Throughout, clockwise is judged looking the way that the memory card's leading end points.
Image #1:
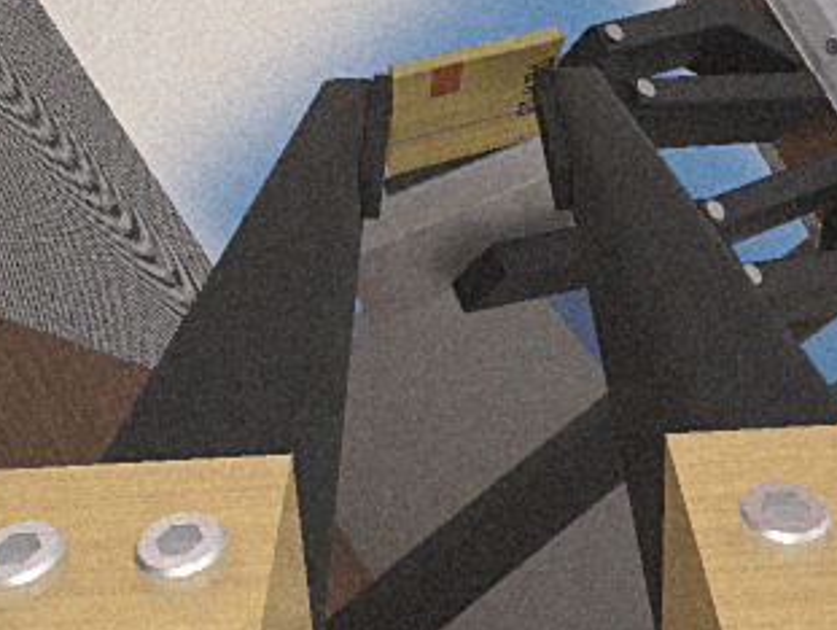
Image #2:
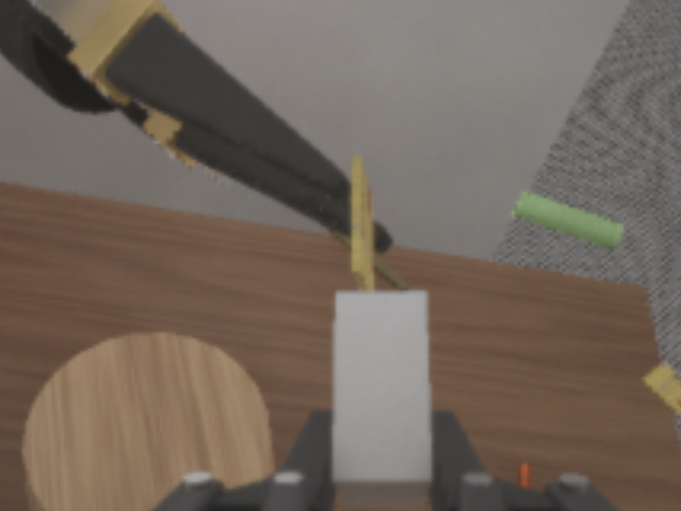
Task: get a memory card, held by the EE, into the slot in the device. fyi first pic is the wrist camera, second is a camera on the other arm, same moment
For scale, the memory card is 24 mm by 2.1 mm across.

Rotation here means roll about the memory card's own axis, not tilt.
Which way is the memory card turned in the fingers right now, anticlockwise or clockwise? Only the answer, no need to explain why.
Anticlockwise
